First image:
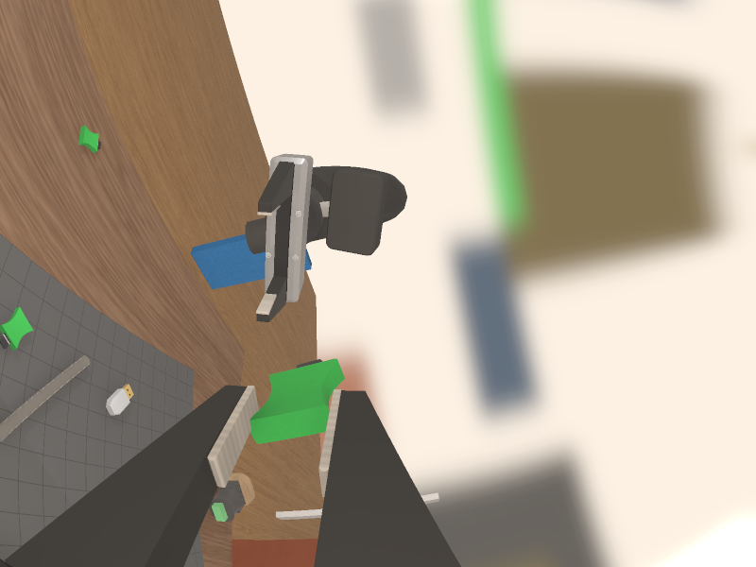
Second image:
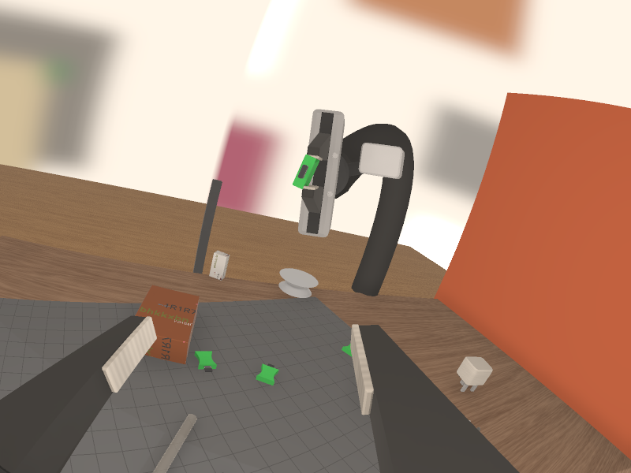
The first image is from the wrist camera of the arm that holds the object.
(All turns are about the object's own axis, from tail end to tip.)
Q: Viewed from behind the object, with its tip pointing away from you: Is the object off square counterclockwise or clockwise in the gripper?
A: Counterclockwise
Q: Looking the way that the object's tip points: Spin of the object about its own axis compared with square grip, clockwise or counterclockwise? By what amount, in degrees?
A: Counterclockwise, 16.9 degrees
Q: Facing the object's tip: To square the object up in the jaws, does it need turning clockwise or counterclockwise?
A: Counterclockwise
